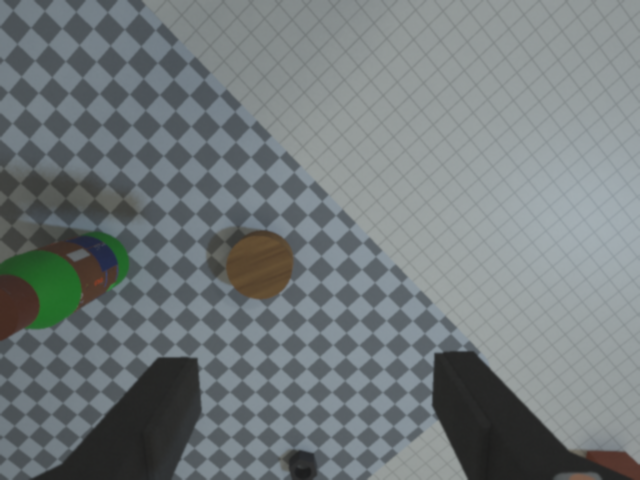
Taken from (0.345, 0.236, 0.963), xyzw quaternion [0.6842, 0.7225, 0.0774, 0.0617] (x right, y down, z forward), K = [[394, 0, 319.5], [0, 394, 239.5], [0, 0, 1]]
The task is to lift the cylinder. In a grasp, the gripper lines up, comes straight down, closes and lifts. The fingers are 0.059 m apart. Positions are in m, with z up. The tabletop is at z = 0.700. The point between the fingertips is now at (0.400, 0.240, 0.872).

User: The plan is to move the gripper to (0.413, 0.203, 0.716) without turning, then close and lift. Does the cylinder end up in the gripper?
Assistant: Yes

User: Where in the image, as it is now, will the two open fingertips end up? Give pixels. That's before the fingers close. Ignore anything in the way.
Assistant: (210, 265) and (302, 264)

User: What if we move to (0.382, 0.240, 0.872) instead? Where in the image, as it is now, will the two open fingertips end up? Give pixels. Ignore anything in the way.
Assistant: (198, 317) and (438, 313)

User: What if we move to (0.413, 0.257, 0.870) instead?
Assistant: (267, 427) and (488, 422)

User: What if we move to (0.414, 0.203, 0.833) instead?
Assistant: (126, 354) and (292, 350)

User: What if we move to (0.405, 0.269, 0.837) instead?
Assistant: (311, 344) and (482, 341)

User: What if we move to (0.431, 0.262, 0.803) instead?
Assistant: (292, 364) and (426, 361)

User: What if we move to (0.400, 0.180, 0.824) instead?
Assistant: (74, 304) and (234, 301)

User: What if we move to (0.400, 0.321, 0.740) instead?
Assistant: (401, 265) and (501, 263)
